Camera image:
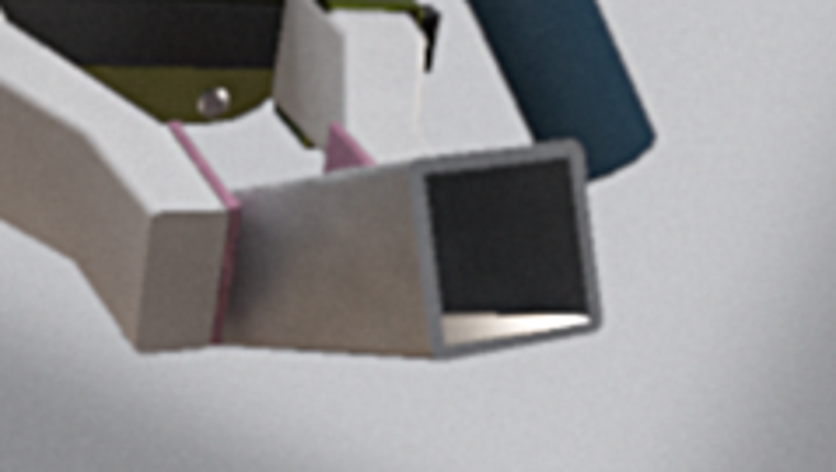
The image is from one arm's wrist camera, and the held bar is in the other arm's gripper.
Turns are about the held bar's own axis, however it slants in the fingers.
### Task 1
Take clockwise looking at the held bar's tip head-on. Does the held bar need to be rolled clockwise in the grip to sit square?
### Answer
yes
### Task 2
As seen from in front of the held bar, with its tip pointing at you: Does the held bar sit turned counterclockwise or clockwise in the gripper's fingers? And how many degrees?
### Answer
counterclockwise, 5°
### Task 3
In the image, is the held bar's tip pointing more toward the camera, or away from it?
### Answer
toward
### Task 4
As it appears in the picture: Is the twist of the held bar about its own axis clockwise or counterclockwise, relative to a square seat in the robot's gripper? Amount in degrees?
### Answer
counterclockwise, 5°
